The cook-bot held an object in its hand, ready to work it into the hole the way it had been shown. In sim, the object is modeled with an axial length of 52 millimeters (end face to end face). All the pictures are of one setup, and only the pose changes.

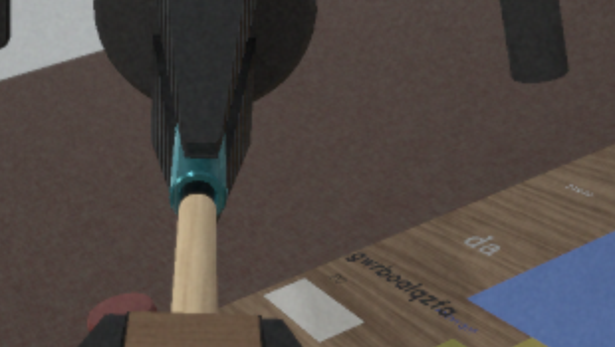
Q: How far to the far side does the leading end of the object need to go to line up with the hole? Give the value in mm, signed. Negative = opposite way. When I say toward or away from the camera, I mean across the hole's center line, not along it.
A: 0.0
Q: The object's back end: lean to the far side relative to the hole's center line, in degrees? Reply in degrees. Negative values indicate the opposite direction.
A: 0

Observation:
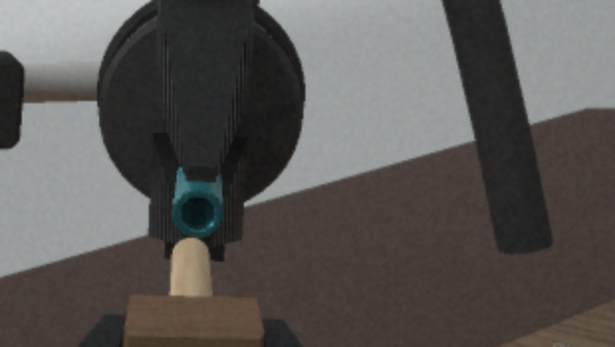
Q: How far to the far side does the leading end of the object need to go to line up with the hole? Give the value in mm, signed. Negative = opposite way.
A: -1.0
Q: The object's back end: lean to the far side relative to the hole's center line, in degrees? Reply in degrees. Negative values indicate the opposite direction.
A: -1

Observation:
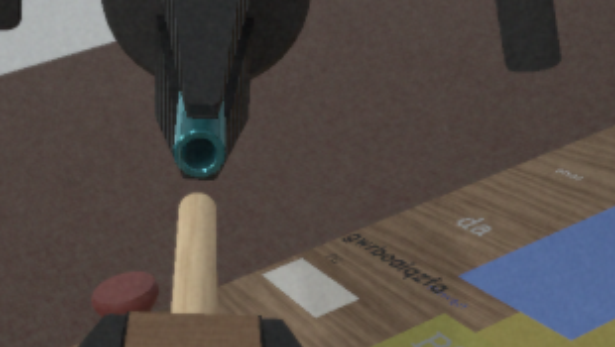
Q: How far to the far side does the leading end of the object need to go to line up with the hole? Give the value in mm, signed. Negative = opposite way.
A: 0.0
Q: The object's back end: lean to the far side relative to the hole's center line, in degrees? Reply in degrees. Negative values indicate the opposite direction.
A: 0

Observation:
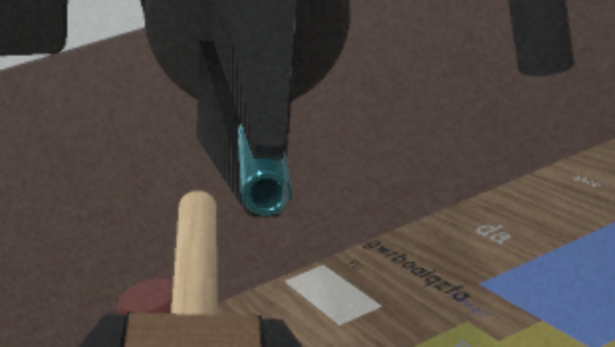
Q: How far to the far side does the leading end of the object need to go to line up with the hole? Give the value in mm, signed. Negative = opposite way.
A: 10.9
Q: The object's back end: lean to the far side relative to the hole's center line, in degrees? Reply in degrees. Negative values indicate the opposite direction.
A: 0

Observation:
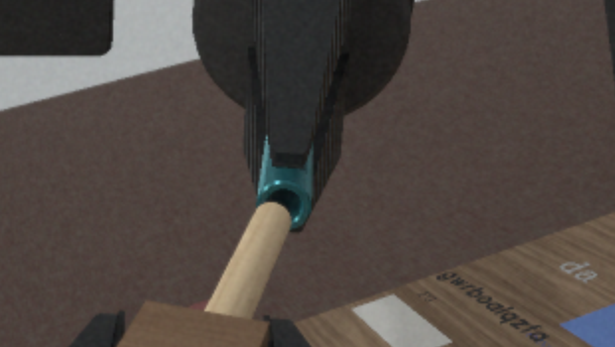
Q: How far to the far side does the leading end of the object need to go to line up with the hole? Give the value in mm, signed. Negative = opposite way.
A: 3.2
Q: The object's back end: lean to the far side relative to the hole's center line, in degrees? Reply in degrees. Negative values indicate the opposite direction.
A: 0

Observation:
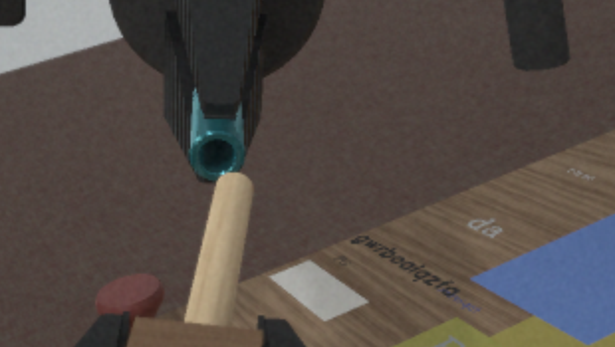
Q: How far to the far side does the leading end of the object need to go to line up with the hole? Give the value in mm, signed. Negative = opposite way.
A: 0.3
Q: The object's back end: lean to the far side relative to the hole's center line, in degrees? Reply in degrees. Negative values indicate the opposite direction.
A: 7

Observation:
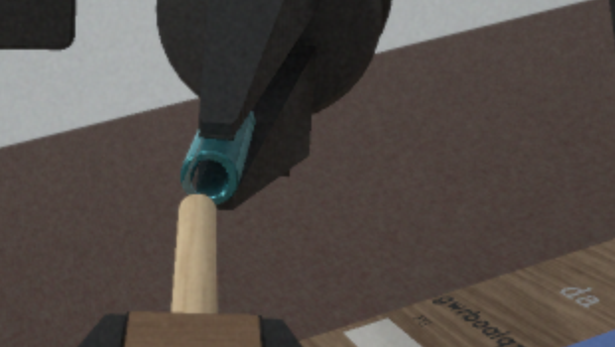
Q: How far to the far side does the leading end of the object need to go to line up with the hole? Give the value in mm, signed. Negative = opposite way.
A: -5.3
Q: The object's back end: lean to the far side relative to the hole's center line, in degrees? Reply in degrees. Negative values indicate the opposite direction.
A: 0

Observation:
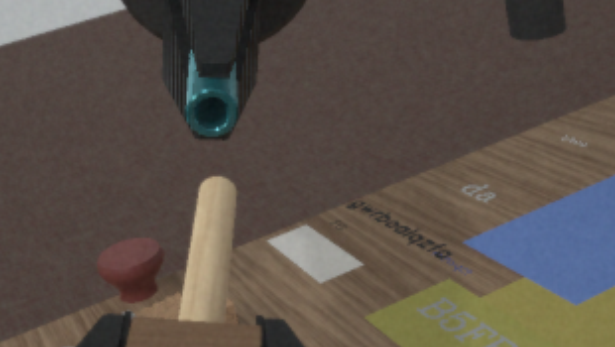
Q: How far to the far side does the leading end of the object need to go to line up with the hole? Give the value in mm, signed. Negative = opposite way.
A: -3.8
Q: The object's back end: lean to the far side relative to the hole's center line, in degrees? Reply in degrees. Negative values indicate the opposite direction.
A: 4
